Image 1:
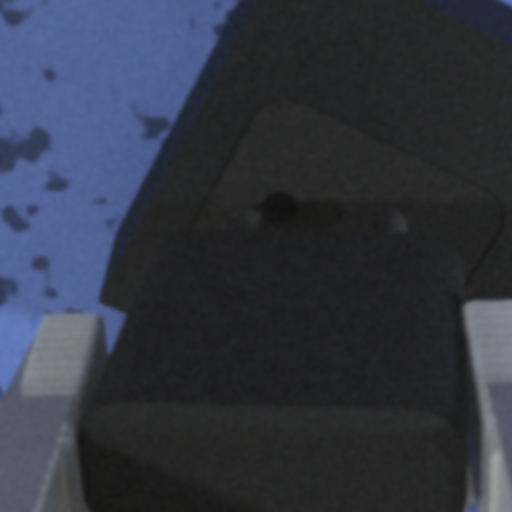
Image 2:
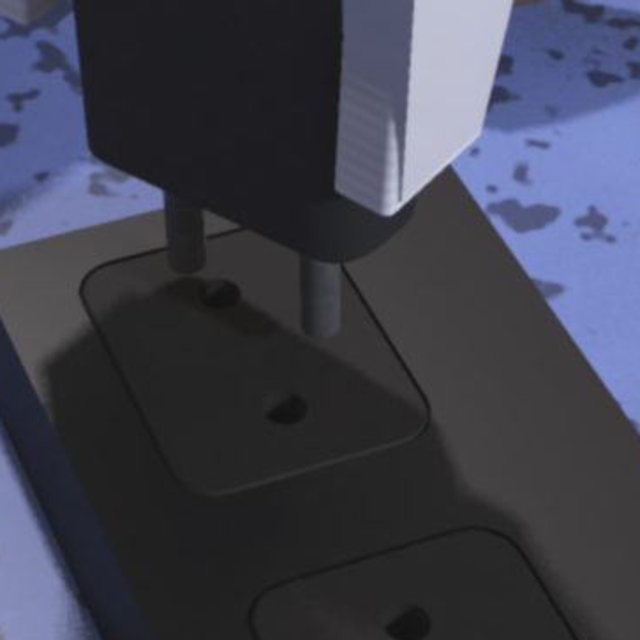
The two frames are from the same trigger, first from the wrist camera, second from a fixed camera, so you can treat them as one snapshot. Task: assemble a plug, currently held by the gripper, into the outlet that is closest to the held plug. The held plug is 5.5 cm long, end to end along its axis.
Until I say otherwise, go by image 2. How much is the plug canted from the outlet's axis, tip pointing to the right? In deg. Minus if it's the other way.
4

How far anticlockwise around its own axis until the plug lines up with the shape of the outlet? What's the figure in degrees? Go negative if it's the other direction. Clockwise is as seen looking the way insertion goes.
-29

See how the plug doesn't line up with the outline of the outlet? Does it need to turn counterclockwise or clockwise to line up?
clockwise

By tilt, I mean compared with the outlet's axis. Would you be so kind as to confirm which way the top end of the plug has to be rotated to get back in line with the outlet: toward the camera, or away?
Toward

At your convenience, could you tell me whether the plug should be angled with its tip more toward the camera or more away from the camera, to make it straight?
Away

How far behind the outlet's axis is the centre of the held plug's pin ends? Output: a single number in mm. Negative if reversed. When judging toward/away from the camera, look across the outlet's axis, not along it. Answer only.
5.1

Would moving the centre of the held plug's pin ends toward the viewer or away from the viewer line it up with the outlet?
toward

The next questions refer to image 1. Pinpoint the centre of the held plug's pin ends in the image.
(318, 222)

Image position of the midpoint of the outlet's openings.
(342, 236)

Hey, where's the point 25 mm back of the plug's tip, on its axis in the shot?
(299, 320)

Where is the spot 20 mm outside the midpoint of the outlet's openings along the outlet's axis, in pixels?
(346, 314)

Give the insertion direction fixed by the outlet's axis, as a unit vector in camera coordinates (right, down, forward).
[-0.02, -0.39, 0.92]

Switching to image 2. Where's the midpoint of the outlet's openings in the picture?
(251, 349)

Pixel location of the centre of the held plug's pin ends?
(253, 296)

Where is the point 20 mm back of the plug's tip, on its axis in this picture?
(246, 152)

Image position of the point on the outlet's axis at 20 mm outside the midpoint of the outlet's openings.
(258, 217)

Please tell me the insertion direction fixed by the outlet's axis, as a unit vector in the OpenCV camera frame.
[-0.02, 0.66, 0.75]

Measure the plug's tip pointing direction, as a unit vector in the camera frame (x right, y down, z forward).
[0.05, 0.71, 0.70]

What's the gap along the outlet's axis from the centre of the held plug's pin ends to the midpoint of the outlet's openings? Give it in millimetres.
3.3 mm

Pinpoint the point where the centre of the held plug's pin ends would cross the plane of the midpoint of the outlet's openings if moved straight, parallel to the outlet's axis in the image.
(251, 317)

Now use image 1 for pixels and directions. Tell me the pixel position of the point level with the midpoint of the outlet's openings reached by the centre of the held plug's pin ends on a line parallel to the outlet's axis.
(318, 211)

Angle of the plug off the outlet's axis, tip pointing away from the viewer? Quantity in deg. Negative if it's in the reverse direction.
1
